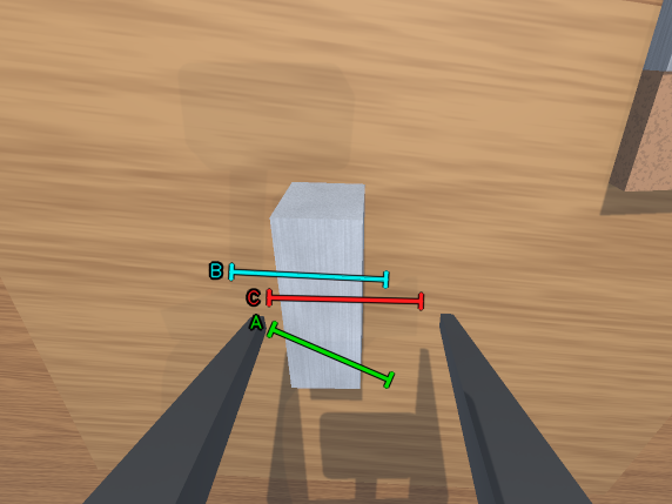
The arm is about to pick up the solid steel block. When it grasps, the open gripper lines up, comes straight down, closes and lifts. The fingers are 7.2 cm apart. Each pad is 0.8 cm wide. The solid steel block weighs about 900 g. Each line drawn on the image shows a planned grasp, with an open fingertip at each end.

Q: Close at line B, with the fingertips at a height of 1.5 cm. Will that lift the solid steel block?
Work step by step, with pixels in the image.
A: Open fingertips: (231, 271) and (385, 279)
Way in: clear.
The fingers overlap it by 2.5 cm from their tips.
Width at the pads: 3.2 cm
Once gripped, the pads press on it head-on.
Weight: about 900 g
Center of mass: (327, 288), 0.3 cm horizontally from the middle of where it's gripped
The pads can hold that.
Answer: Yes
